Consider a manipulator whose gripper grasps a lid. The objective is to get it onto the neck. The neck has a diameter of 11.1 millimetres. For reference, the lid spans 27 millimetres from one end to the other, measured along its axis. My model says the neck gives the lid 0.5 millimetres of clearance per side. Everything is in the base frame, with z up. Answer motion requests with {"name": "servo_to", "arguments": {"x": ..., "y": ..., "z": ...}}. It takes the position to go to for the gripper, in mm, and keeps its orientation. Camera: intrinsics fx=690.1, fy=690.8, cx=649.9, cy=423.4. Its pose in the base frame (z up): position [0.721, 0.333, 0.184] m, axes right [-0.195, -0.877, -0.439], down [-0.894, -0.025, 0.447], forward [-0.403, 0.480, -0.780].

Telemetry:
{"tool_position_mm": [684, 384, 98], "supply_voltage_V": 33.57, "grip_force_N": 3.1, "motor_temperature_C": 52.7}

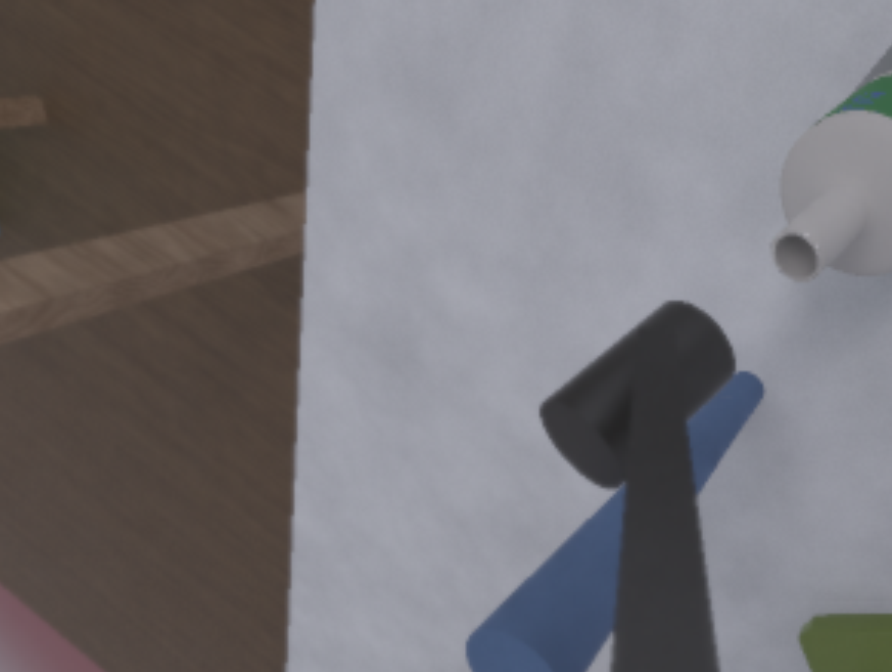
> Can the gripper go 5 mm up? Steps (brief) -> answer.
Now at [684, 384, 98]
Move by [0, 0, 5]
x: 684 + 0 = 684
y: 384 + 0 = 384
z: 98 + 5 = 103
Answer: {"name": "servo_to", "arguments": {"x": 684, "y": 384, "z": 103}}
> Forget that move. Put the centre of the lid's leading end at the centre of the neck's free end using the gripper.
{"name": "servo_to", "arguments": {"x": 689, "y": 376, "z": 65}}
